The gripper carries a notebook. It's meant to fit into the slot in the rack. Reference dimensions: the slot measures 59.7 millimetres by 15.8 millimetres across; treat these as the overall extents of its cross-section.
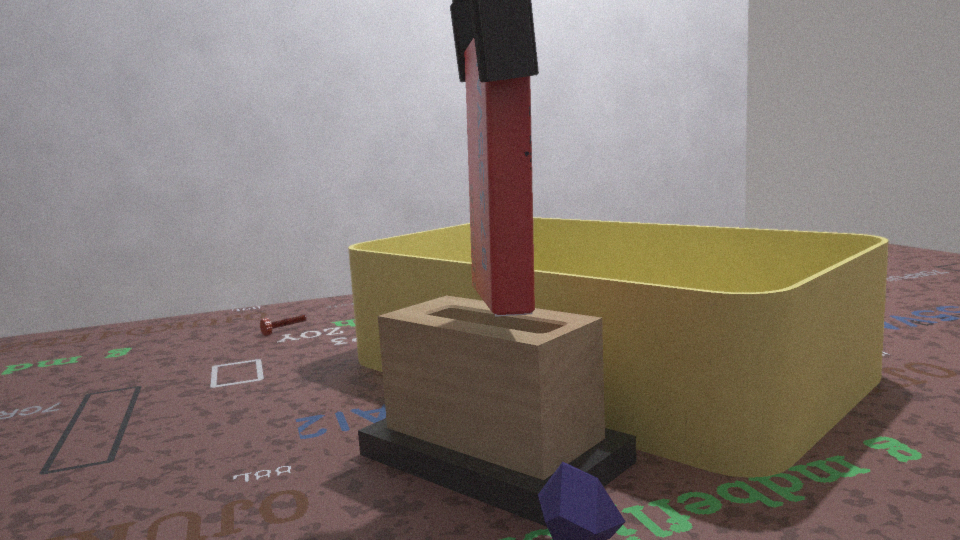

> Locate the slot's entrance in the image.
x=492, y=317

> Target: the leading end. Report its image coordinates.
x=500, y=299

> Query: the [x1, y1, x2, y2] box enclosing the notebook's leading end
[474, 286, 532, 316]

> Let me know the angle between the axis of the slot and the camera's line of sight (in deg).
75°

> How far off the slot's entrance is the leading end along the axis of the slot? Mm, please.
11 mm

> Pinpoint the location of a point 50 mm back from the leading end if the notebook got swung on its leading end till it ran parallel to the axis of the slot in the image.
x=493, y=160

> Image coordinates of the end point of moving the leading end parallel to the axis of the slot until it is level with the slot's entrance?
x=501, y=329

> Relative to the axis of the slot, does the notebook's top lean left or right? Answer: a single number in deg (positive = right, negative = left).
+1

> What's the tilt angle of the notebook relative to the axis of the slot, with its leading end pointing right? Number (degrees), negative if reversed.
-1

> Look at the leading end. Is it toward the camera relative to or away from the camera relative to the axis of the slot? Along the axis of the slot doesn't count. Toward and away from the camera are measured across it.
toward

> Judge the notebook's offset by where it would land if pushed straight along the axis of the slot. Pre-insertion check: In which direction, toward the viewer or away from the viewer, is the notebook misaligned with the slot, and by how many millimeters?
Toward the viewer, 17 mm

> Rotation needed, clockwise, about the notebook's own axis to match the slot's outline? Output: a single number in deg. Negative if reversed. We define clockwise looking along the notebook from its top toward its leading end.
-42

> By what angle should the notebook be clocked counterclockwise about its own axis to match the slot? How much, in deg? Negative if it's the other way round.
+42

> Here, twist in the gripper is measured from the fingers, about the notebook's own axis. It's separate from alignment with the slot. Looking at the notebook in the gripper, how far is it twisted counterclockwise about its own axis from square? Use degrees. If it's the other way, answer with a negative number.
+1

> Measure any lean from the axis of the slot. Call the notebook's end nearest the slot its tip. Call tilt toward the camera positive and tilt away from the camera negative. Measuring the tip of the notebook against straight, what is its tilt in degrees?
+3°
